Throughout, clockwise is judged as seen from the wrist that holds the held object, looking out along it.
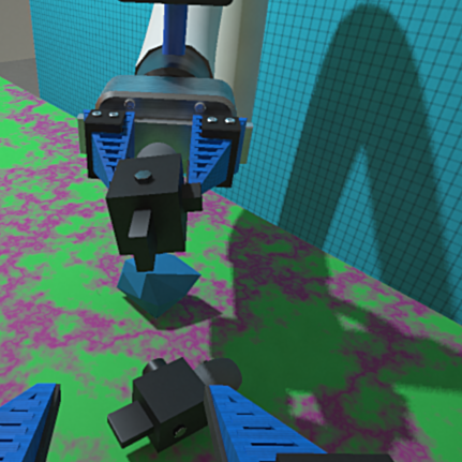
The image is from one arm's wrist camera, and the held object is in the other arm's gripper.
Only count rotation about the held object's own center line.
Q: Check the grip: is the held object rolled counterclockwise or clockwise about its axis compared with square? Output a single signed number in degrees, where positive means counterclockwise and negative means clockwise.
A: -10.3
